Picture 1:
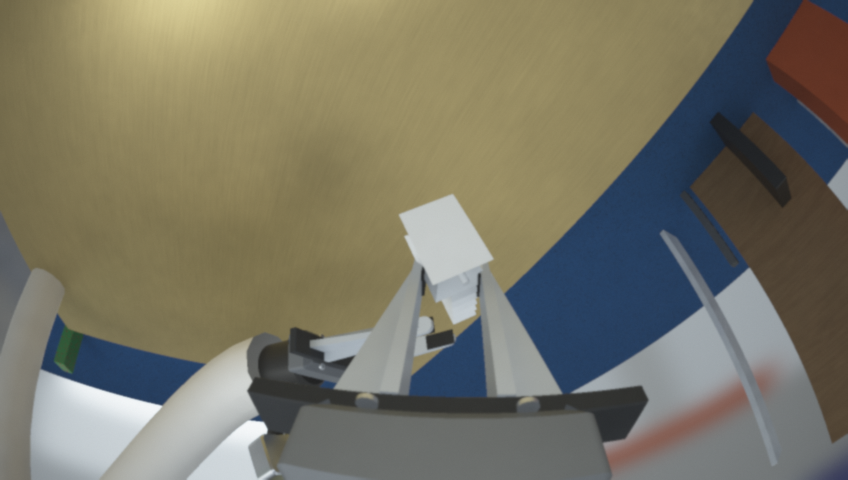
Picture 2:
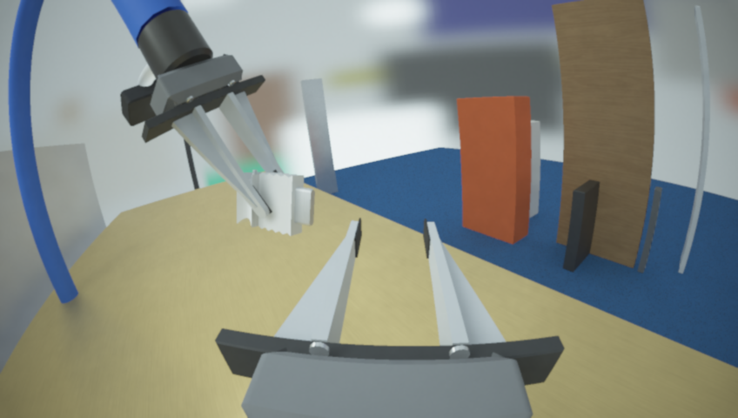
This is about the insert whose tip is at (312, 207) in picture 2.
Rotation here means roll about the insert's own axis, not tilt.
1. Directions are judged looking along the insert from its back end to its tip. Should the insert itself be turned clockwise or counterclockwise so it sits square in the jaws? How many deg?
25 degrees clockwise

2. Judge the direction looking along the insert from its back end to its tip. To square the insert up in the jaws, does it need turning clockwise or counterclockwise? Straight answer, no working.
clockwise

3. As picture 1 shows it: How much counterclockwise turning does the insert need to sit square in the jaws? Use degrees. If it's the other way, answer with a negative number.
-25
